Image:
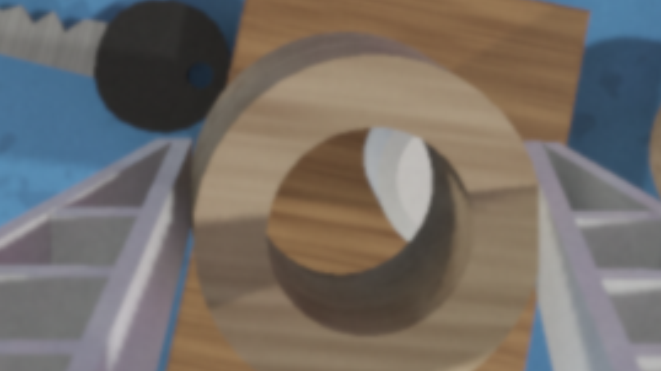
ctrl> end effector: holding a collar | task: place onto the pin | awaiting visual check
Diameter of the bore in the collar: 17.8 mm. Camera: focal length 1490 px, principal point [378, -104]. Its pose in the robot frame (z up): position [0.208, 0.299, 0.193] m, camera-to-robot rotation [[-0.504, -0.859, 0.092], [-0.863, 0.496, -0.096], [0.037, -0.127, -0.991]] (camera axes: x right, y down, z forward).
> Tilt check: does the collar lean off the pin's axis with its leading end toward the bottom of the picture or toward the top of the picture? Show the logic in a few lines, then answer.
Leading end at [343, 183]
20 mm back along its center line: [370, 229]
If it were straight, that would be at [346, 198]
The difference has a component of 31.5 px toward the bottom of the picture
At about 11.91 px/mm, that's 31.5 / 11.91 = 2.6 mm
Its tail end leans asin(2.6 / 20) = 7° that way, so its leading end points toward the top of the picture
Final answer: up

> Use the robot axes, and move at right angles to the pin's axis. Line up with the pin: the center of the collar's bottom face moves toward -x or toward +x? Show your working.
Move to the right ≈ 12.5 mm, along [-0.50, -0.86, 0.00]
Move toward the bottom of the picture ≈ 0.5 mm, along [-0.86, 0.50, 0.00]
x: 12.5 × -0.5 + 0.5 × -0.86 = -6.7 mm
Final answer: -x

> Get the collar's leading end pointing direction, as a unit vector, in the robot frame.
[0.17, 0.02, -0.99]

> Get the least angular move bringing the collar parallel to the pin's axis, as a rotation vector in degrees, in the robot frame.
[-1, 10, 0]

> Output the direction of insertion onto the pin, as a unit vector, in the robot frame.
[0.00, 0.00, -1.00]

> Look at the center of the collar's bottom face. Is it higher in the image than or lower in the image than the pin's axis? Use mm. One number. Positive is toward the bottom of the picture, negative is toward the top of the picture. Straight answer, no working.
-0.5

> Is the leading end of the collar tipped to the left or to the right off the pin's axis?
left

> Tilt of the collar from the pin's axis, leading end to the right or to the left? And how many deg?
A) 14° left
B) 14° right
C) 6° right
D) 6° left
D

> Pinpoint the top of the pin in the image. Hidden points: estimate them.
[456, 179]

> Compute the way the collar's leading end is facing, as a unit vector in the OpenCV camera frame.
[-0.14, -0.01, 0.99]

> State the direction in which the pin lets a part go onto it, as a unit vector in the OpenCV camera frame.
[-0.04, 0.13, 0.99]

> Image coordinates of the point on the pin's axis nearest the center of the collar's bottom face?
[469, 188]
